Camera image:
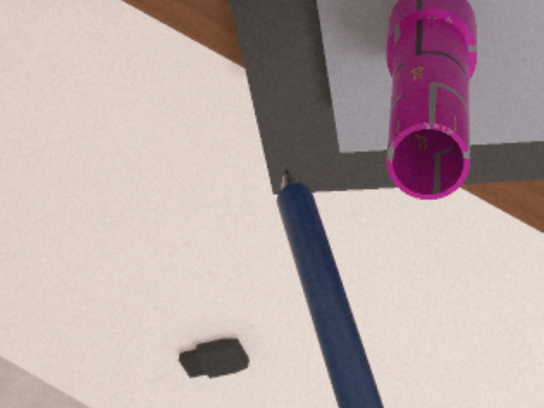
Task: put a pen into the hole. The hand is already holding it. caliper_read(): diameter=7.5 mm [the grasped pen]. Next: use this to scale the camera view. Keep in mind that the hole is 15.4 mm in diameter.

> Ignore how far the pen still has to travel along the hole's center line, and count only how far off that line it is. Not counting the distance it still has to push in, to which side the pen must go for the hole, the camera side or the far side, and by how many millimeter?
To the far side, 1.8 mm.
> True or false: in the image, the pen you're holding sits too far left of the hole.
True
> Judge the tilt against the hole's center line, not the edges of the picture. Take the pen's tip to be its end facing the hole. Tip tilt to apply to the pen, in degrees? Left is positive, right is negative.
-17.2°
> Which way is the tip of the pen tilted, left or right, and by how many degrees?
Left, 17.2 degrees
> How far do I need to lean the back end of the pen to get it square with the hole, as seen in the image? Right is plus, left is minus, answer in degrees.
-17.2°
